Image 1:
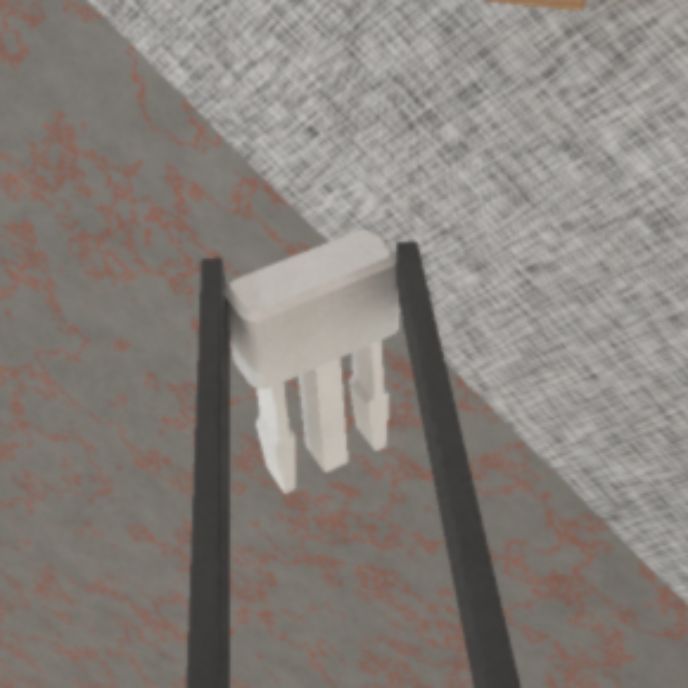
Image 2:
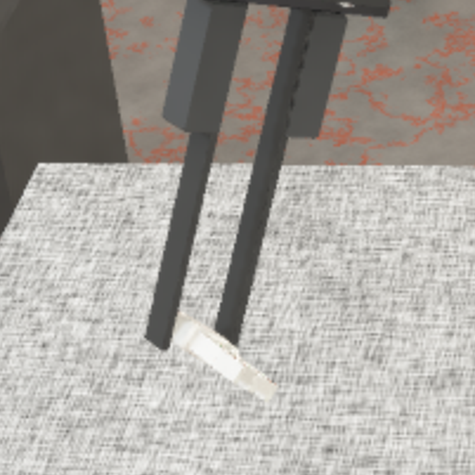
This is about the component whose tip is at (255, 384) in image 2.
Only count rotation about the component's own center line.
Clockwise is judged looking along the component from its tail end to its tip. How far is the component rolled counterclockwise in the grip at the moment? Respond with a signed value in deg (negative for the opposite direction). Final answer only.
25
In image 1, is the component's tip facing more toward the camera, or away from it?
away
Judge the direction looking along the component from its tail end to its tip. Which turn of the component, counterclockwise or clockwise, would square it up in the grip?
clockwise
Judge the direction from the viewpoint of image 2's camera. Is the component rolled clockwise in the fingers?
yes
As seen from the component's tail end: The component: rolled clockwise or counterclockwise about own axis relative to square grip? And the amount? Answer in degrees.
25° counterclockwise
